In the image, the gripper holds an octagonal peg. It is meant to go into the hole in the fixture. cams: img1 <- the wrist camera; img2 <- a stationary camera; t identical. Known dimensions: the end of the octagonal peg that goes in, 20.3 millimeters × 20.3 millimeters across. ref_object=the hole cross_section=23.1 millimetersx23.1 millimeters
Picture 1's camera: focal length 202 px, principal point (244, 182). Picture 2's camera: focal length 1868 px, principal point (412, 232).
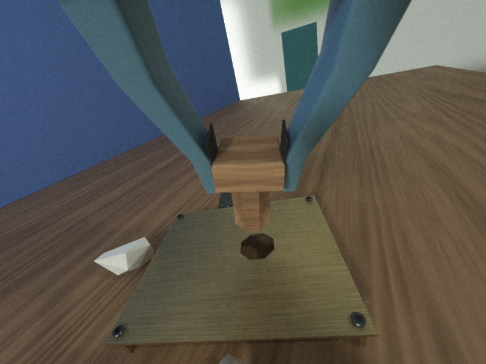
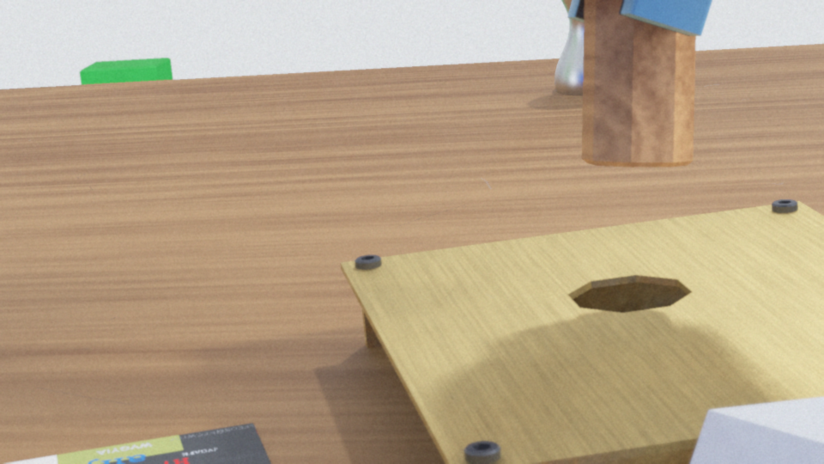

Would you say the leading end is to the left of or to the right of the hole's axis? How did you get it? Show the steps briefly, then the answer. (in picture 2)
Leading end at (636, 164), hole at (629, 293)
Gap along the axis ≈ 25.6 mm
Pushed straight in, it lands at (644, 288)
Its miss has a component of 14.9 px to the right
Scale that way ≈ 5.03 px/mm
Offset = 14.9 / 5.03 = 3.0 mm
=> right

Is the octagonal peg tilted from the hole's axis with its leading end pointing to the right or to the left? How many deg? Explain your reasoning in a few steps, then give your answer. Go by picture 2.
Leading end at (636, 164)
20 mm back along its center line: (638, 62)
If it were straight, that would be at (631, 64)
The difference has a component of 8.1 px to the right
At about 5.16 px/mm, that's 8.1 / 5.16 = 1.6 mm
Its upper end leans asin(1.6 / 20) = 5° that way, so its leading end points to the left
=> left, 5°

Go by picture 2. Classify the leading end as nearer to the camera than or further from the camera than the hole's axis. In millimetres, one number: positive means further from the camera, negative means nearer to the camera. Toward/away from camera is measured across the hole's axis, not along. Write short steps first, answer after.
Picture 2: leading end at (636, 164), hole at (629, 293)
Picture 1: leading end at (252, 219), hole at (257, 245)
Let g be the gap along the axis, d the offset away from picture 2's camera, and s the offset to the right in picture 2
s ≈ 3.0 mm
In picture 2 it looks 25.3 mm out along the axis: 0.95 g + 0.3 d = 25.3
In picture 1 it looks 1.1 mm across the axis (right is positive): 0.9 d - 0.44 s = 1.1
Solving: g = 25.8 mm, d = 2.7 mm
=> 2.7

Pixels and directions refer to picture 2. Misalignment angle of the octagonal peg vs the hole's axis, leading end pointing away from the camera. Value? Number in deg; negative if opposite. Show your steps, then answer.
If it were straight, the octagonal peg would be seen about 77° from end-on
It's seen about 87° from end-on
Its upper end leans 87 - 77 = 10° further from the camera, so its leading end points nearer to the camera
=> -10
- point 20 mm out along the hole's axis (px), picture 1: (251, 223)
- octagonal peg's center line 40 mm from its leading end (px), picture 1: (249, 162)
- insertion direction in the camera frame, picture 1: [0.21, 0.87, 0.46]
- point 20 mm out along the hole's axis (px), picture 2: (623, 196)
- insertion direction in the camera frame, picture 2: [0.09, 0.96, 0.26]
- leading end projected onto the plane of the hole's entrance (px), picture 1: (259, 249)

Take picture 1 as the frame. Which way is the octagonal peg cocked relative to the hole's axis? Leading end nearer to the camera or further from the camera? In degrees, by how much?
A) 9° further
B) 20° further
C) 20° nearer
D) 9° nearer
A

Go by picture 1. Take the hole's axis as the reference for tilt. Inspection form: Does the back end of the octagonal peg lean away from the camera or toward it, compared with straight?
The back end leans 9° toward the camera.
